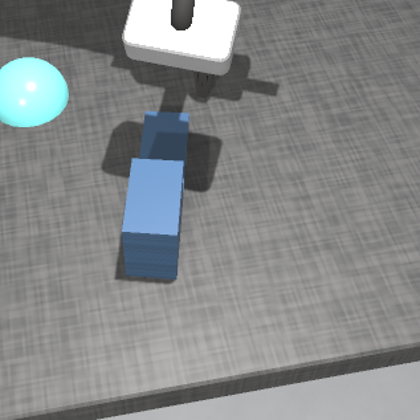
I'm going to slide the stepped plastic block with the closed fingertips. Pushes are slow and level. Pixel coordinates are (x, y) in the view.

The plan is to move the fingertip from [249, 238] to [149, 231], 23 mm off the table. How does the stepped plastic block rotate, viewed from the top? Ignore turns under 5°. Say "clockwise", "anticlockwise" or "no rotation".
clockwise
